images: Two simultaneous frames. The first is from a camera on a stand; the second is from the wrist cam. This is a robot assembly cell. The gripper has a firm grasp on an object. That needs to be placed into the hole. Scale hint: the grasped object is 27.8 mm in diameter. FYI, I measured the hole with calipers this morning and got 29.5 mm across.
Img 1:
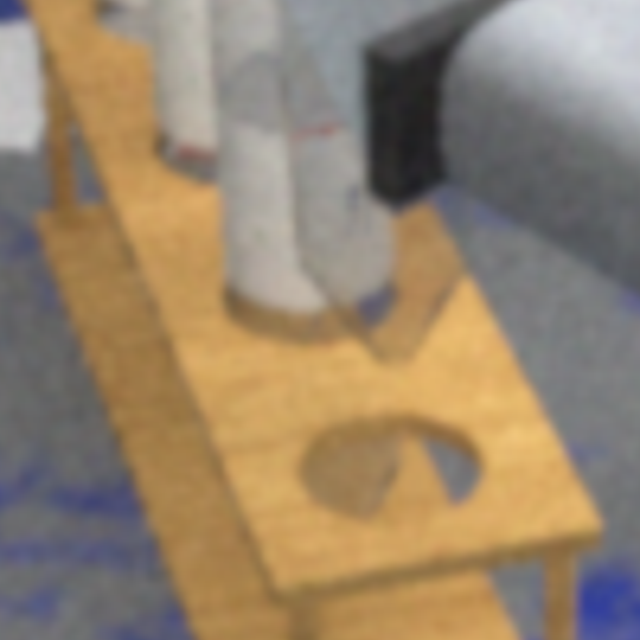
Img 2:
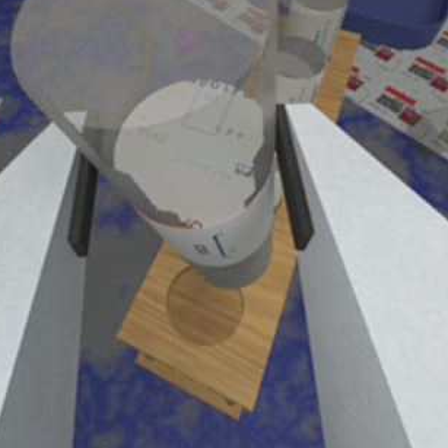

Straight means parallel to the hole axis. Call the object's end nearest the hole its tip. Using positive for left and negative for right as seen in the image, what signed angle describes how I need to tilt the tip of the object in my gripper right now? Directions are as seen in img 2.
7°
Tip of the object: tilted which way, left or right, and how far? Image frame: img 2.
7° to the right
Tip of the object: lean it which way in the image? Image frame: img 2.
Left
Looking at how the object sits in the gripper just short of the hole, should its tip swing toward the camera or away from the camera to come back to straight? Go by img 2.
Its tip should swing 10° toward the camera.
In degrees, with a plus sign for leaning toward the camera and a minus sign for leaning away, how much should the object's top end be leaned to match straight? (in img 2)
-10°
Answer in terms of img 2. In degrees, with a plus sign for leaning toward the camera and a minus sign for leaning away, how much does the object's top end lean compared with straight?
+10°
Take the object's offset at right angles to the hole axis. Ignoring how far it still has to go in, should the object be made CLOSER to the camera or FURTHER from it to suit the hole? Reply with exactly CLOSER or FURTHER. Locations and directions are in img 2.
CLOSER
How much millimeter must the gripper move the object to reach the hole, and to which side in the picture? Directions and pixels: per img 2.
9.1 mm to the left
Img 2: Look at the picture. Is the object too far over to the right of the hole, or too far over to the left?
right
